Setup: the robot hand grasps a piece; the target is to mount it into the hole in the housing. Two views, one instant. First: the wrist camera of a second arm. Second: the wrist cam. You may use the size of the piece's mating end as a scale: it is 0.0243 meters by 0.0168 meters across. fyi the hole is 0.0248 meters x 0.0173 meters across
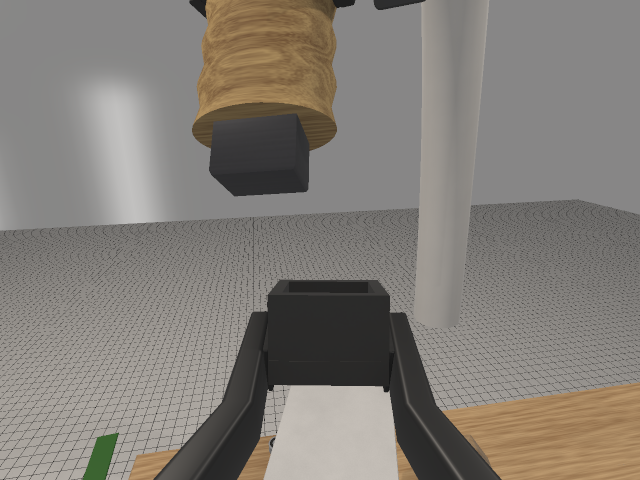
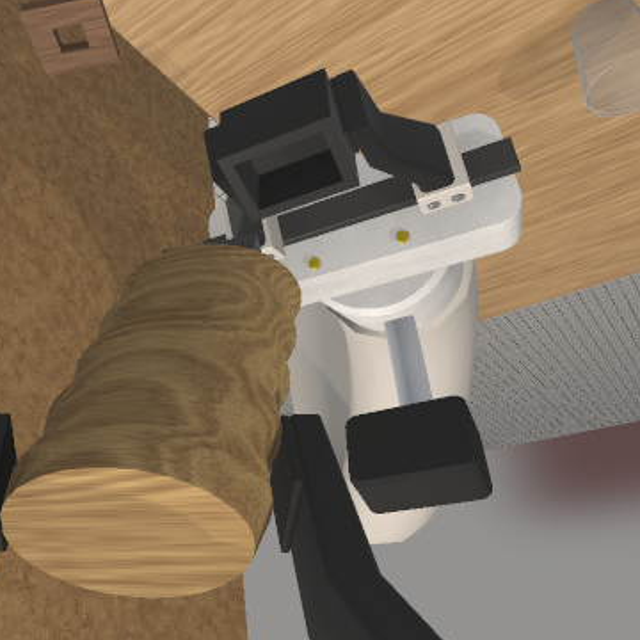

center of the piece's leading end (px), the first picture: (261, 184)
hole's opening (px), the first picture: (328, 286)
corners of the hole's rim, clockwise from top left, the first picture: (289, 281), (368, 281), (375, 293), (282, 292)
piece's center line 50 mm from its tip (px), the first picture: (269, 40)
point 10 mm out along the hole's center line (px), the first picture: (328, 252)
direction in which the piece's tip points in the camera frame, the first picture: [-0.01, 0.97, -0.26]
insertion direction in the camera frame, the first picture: [0.00, 1.00, 0.06]
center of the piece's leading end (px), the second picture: (218, 270)
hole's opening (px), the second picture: (288, 173)
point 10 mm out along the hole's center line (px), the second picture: (289, 196)
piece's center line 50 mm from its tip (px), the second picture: (173, 393)
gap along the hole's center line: 29.7 mm
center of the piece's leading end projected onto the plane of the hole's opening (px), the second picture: (222, 195)
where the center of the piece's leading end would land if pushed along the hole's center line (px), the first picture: (262, 286)
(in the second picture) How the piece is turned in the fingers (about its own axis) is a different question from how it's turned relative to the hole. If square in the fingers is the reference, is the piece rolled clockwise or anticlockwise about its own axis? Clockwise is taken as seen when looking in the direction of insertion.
anticlockwise
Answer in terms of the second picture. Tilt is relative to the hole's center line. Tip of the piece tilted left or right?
Right
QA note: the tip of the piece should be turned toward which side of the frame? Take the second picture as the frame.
Left
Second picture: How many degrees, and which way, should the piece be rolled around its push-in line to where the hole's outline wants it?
9.1° counterclockwise.
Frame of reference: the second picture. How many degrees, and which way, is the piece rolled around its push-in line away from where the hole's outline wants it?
9.1° clockwise.
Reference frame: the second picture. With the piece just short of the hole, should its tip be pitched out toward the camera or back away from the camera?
Out toward the camera
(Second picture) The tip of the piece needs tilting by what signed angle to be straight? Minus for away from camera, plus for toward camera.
+17.0°
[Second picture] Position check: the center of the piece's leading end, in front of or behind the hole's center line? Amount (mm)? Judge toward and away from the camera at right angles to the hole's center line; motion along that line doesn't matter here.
behind, 7.3 mm
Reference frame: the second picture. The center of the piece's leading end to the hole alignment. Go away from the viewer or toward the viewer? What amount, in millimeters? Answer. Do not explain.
toward, 7.3 mm
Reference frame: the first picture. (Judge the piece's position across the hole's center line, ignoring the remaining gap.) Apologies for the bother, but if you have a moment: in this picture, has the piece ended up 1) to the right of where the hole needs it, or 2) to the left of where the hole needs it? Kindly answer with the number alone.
2
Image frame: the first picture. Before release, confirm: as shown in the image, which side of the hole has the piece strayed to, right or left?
Left
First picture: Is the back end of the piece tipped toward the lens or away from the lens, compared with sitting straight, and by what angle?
Away from the lens, 18.3°
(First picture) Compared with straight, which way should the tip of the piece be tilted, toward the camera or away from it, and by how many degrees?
Away from the camera, 18.3°
